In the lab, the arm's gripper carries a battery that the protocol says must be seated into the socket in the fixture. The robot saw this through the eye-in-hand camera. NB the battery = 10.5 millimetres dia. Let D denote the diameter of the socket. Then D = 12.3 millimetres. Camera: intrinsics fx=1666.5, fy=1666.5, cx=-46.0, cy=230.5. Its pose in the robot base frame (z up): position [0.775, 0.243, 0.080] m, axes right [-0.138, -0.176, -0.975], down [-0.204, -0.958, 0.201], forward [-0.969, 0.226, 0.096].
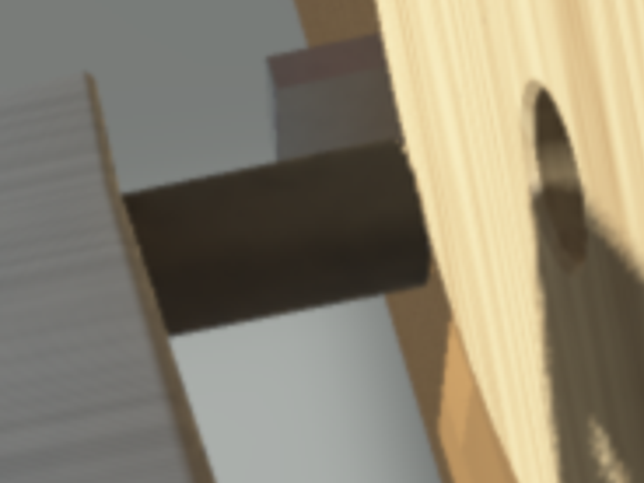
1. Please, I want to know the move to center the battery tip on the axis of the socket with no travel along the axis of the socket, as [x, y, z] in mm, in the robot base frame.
[0.8, 0.2, 0.0]
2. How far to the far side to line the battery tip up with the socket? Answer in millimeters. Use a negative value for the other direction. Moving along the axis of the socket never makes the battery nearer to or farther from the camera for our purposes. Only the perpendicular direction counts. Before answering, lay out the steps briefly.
Leading end at (412, 211), socket at (552, 178)
Gap along the axis ≈ 9.3 mm
Pushed straight in, it lands at (550, 183)
Its miss has a component of 3.0 px to the far side
Scale that way ≈ 3.81 px/mm
Offset = 3.0 / 3.81 = 0.8 mm
So: -0.8
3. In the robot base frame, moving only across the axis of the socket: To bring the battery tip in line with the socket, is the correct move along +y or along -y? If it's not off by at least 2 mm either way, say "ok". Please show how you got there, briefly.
Move toward the bottom of the picture ≈ -0.3 mm, along [-0.19, -0.98, 0.00]
Move to the far side ≈ -0.8 mm, along [-0.98, 0.19, 0.00]
y: -0.3 × -0.98 + -0.8 × 0.19 = 0.1 mm
So: ok
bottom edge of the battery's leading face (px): (428, 283)
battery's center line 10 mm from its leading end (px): (268, 240)
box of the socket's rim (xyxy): [523, 89, 583, 267]
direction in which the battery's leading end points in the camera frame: [0.97, -0.20, -0.10]
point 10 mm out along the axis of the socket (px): (403, 208)
